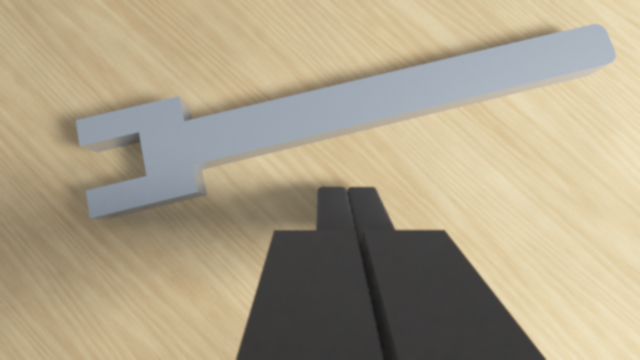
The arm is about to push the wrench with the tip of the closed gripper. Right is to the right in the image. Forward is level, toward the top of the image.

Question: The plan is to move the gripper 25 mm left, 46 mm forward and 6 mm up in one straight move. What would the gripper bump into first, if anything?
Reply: The wrench

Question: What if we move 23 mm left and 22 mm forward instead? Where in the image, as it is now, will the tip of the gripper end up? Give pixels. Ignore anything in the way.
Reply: (290, 151)

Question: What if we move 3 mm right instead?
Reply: (353, 205)
